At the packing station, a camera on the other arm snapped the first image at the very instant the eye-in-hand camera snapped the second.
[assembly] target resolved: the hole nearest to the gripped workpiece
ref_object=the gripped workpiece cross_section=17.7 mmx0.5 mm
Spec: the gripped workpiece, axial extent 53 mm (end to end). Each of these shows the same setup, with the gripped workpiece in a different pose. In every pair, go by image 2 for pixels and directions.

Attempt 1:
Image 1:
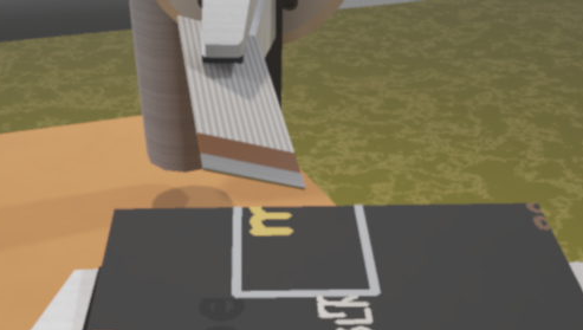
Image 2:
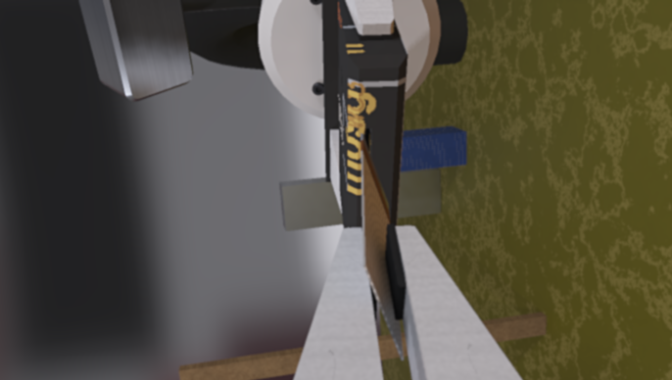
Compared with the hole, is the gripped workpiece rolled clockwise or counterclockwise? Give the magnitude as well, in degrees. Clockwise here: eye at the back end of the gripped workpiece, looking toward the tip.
Counterclockwise, 20 degrees

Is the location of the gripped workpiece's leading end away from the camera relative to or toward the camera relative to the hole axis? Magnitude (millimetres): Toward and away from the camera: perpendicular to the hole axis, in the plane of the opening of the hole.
Toward, 6 mm

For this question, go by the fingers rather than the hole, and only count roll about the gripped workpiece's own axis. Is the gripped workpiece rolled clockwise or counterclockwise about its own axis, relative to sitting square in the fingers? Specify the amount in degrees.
Counterclockwise, 19 degrees

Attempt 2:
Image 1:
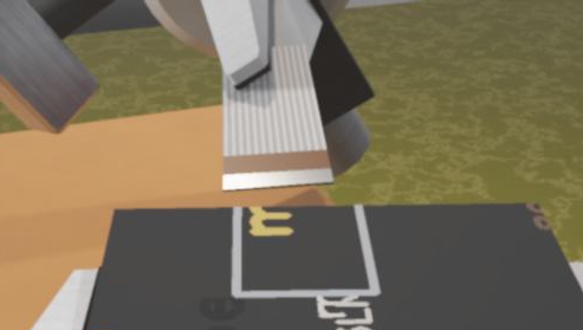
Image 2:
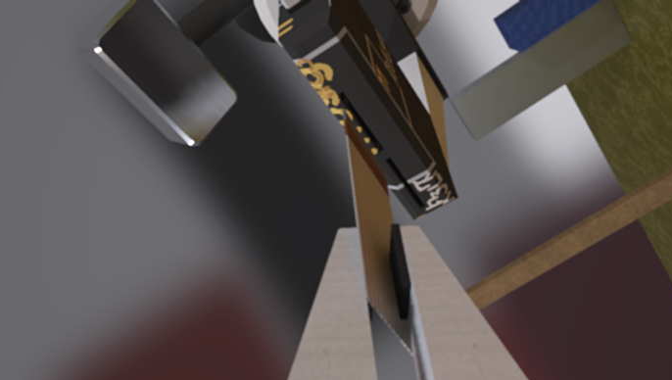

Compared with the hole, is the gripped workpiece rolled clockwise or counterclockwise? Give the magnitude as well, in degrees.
Clockwise, 3 degrees

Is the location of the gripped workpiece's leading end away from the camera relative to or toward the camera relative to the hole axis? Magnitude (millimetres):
Toward, 2 mm

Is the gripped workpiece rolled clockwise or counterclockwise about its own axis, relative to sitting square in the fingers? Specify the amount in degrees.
Counterclockwise, 30 degrees
